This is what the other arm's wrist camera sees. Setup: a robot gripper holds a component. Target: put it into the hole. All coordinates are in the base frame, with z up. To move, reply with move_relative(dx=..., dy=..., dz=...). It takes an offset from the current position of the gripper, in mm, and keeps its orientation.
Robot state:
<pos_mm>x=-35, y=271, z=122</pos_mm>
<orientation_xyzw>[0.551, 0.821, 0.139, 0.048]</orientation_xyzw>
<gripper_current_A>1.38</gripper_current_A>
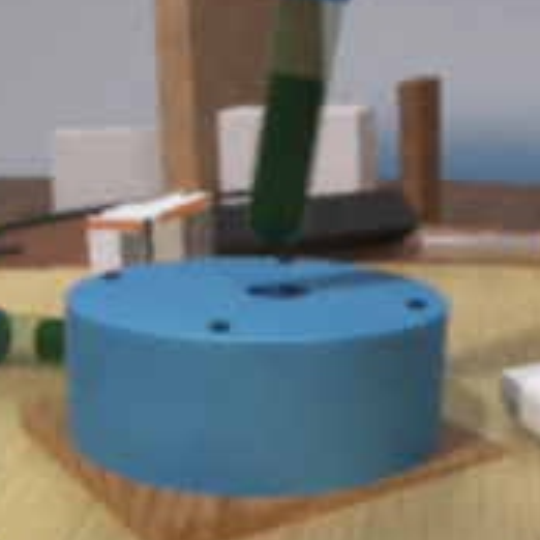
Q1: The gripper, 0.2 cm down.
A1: move_relative(dx=0, dy=0, dz=-2)
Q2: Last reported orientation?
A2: [0.551, 0.821, 0.139, 0.048]
